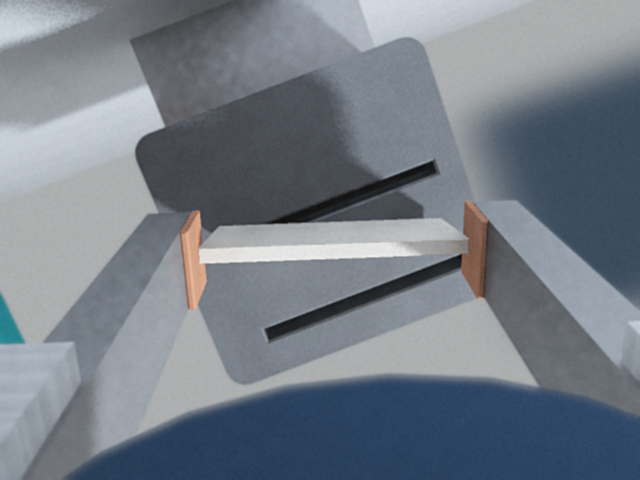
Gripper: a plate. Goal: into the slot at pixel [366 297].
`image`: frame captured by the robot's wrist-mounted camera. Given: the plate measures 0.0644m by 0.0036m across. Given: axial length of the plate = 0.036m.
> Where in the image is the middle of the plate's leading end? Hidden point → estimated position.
[330, 228]

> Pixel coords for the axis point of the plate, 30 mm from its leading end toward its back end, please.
[333, 246]

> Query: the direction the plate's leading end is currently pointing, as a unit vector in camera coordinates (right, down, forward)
[-0.01, -0.17, 0.99]

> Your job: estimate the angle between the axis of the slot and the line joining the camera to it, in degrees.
17°

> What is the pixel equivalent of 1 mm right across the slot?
3.3

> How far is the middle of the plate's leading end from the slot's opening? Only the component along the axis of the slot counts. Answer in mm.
1.9 mm

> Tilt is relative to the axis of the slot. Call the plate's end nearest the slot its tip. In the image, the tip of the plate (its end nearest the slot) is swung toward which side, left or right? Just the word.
right

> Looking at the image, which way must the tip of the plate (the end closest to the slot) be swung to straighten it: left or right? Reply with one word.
left

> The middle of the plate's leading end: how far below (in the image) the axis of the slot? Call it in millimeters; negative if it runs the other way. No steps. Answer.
-21.5

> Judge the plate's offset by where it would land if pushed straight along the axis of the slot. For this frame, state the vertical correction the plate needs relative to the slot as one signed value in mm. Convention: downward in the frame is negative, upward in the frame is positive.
-21.5 mm

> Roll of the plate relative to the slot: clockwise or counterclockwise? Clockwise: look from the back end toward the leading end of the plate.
Clockwise
